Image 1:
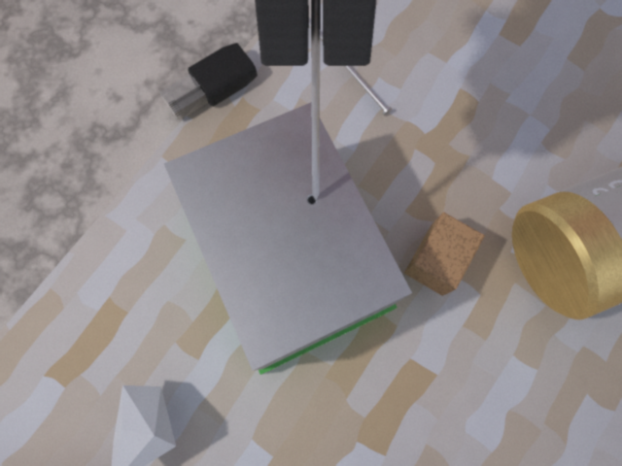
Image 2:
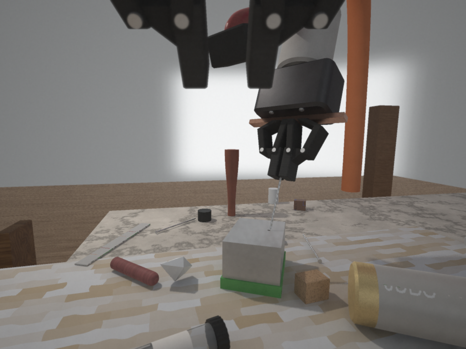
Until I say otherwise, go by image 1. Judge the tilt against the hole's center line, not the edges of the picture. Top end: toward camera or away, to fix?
toward

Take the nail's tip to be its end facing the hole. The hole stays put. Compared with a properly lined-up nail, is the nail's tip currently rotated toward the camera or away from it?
The tip is rotated 22° toward the camera.

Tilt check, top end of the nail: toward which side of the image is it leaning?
Left

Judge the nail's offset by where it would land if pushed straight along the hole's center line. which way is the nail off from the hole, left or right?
right
